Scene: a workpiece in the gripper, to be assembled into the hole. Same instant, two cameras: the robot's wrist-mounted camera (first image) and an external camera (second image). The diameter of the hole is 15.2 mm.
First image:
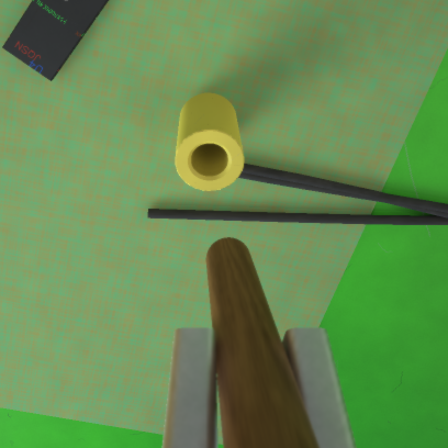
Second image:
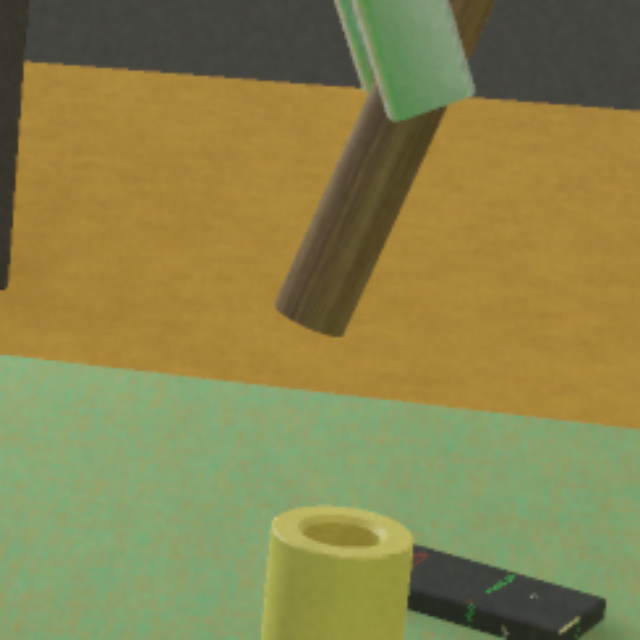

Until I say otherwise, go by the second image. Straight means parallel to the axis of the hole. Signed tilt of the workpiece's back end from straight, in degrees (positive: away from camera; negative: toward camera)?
+3°
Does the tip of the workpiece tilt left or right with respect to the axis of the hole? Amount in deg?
Left, 18°
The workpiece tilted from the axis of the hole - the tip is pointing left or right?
Left
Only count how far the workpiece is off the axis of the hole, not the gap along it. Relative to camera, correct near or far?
Far
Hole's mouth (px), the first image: (209, 161)
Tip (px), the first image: (228, 259)
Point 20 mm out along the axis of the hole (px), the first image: (210, 187)
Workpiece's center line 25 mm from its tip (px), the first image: (236, 295)
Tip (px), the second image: (308, 319)
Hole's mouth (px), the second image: (342, 530)
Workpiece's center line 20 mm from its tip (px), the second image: (351, 225)
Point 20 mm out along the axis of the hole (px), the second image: (352, 433)
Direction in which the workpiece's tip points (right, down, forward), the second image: [-0.39, 0.90, 0.18]
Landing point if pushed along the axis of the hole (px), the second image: (287, 538)
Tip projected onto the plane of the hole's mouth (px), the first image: (222, 186)
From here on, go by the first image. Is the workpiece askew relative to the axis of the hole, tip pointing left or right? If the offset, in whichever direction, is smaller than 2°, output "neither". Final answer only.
Left
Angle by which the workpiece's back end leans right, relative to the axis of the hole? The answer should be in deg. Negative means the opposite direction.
+3
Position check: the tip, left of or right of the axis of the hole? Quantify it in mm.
Right, 4.5 mm
